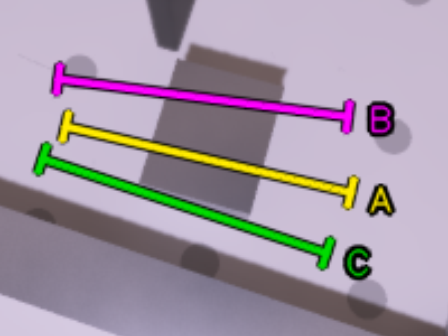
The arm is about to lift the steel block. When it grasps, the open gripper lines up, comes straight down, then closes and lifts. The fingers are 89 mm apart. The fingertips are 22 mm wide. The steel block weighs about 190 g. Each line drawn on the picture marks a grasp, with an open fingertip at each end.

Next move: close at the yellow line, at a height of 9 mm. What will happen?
It's held firmly, and lifts cleanly.
